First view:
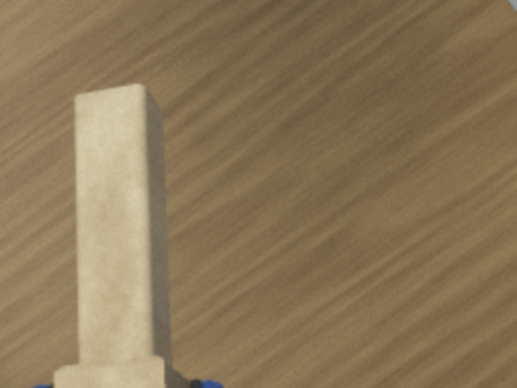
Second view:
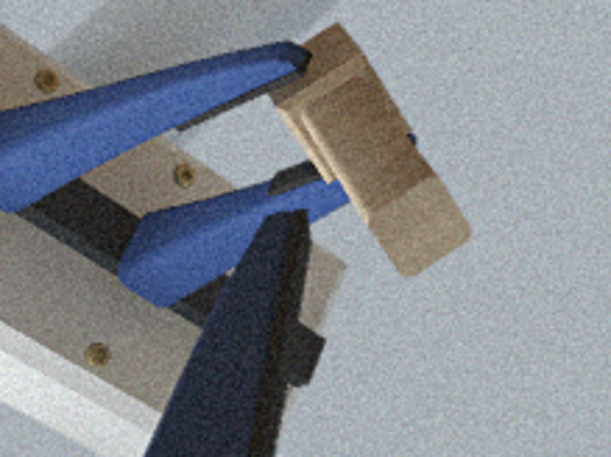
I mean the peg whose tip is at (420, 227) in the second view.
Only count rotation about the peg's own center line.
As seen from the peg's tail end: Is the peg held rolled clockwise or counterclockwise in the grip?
Counterclockwise
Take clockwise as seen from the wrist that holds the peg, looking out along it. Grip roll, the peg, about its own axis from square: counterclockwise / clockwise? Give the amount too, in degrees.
18° counterclockwise
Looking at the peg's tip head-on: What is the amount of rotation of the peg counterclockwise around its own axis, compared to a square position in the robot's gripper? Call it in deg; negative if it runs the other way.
-18
